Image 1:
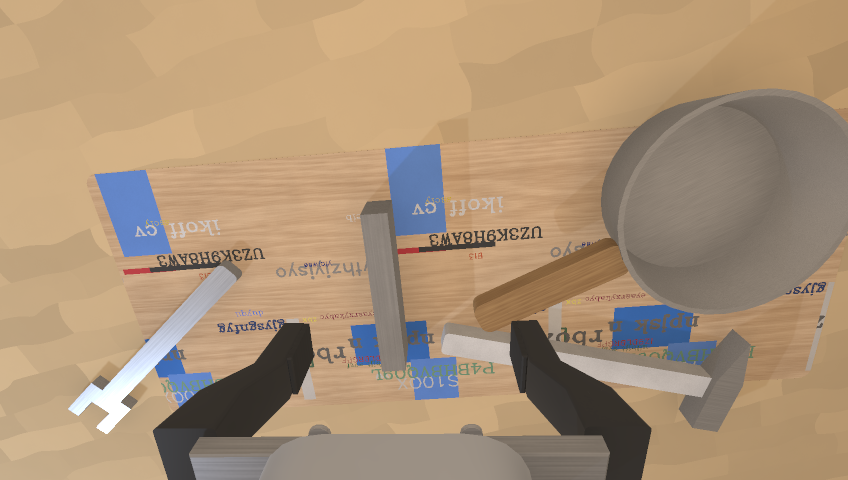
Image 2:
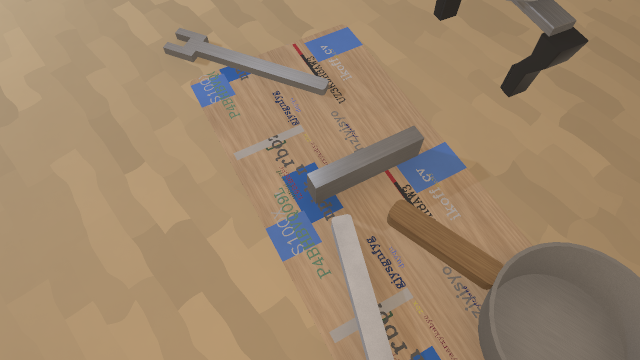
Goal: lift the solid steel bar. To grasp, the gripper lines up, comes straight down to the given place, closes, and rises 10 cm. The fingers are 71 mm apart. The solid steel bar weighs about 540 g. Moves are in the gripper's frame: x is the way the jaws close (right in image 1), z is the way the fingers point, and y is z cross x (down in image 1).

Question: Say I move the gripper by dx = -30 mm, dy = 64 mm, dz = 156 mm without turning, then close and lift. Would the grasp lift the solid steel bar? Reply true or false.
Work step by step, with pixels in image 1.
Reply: Open fingertips: (336, 293) and (430, 292)
Their height above the table: 10 mm
Way in: clear.
The fingers overlap it by 21 mm from their tips.
Width at the pads: 17 mm
Once gripped, the pads press on it head-on.
Weight: about 540 g
Center of mass: (386, 287), 7 mm horizontally from the middle of where it's gripped
The pads can hold that.
Answer: true

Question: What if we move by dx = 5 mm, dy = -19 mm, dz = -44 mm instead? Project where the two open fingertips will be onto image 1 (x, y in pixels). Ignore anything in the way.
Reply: (277, 376) and (563, 374)

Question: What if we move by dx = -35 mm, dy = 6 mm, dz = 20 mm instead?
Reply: (240, 325) and (413, 323)

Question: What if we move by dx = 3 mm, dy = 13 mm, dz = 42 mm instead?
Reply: (344, 312) and (499, 310)

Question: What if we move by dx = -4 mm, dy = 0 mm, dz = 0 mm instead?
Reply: (299, 339) and (497, 337)

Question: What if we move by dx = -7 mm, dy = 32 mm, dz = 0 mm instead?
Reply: (303, 411) and (487, 410)

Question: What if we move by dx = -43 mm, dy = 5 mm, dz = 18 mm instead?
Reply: (219, 325) and (394, 323)

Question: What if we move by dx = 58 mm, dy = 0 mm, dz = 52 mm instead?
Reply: (464, 274) and (617, 272)
